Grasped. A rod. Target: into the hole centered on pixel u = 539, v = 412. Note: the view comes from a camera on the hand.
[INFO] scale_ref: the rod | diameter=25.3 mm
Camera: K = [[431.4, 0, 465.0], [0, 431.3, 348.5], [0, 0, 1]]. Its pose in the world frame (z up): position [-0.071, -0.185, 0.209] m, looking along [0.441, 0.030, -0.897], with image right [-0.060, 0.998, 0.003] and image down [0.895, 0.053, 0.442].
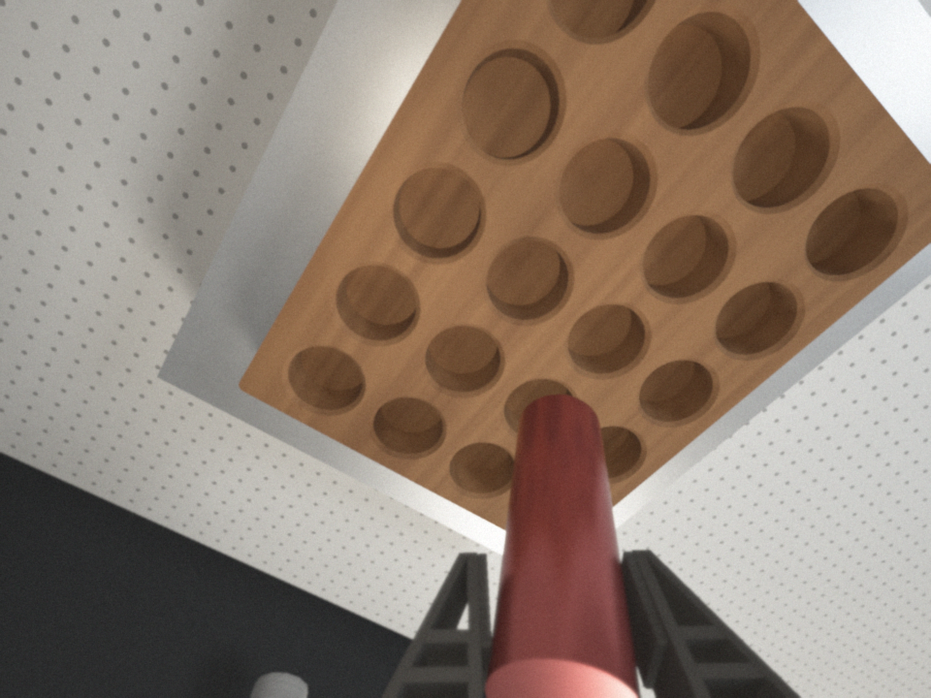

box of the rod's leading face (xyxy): [518, 394, 600, 459]
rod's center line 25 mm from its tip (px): [559, 485]
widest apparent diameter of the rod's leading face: 82 px
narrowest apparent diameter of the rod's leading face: 65 px
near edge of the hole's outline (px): [531, 382]
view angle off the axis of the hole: 36°
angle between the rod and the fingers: 11°
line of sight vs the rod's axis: 37°
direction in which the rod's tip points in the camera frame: [0.18, -0.45, 0.88]
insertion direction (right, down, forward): [0.00, -0.44, 0.90]
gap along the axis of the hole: 28.8 mm

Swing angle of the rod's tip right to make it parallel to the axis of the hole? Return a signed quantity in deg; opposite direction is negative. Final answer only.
-10

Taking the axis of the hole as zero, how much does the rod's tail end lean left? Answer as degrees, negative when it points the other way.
10

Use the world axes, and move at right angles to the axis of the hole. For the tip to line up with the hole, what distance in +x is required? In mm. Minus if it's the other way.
13.7

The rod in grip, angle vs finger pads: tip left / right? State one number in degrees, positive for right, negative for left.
11

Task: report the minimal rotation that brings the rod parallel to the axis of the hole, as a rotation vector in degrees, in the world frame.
[-11, -1, 0]

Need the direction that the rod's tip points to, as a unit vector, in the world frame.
[-0.02, 0.19, -0.98]

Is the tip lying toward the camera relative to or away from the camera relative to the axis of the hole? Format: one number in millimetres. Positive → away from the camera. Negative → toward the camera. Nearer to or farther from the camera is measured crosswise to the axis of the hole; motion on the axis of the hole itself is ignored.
-12.9

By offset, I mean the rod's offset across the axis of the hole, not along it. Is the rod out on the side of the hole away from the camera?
No

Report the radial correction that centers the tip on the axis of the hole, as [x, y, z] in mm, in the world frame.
[13.7, 0.5, 0.0]

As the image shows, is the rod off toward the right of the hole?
Yes

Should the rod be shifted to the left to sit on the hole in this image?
Yes
